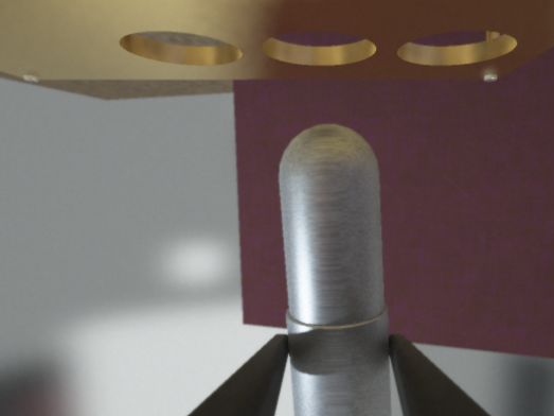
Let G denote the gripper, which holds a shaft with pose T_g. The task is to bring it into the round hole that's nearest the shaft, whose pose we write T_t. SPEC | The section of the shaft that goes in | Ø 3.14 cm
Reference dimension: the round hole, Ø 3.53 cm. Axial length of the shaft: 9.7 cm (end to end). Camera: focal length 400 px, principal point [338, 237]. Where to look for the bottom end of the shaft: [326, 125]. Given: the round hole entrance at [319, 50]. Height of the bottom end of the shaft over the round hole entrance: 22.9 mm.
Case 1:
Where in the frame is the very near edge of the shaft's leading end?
[326, 124]
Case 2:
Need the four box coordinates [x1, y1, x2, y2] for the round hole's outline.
[261, 31, 375, 65]
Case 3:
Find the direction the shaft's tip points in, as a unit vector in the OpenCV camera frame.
[-0.05, -0.98, -0.16]
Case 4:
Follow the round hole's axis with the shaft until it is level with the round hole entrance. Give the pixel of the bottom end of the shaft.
[325, 46]
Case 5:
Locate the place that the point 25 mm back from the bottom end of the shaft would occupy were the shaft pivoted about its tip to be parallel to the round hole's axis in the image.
[326, 206]
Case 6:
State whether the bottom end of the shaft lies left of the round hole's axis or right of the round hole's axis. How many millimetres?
right, 2.1 mm
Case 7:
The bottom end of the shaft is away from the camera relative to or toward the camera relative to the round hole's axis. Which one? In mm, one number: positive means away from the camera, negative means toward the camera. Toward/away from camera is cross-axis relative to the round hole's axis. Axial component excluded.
-4.4
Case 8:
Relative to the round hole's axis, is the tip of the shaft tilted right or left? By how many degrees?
left, 3.1°
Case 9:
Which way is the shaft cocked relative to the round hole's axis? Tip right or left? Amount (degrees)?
left, 3.1°
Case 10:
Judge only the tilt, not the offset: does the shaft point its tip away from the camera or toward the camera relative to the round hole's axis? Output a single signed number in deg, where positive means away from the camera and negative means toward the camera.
0.0
